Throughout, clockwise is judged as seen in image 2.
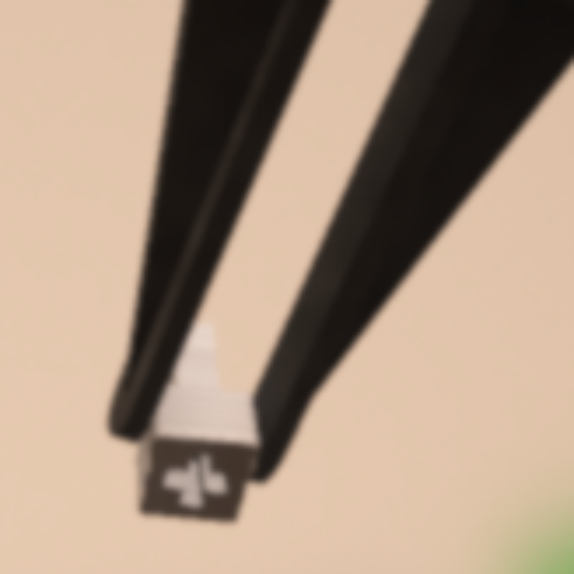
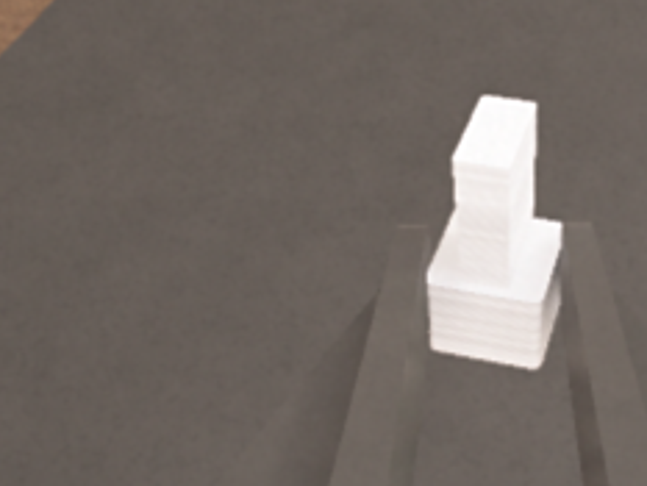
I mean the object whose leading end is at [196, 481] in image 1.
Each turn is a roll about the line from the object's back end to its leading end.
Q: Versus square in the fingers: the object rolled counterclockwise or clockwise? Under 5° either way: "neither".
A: clockwise

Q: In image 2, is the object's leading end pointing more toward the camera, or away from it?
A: away

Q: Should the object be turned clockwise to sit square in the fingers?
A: no
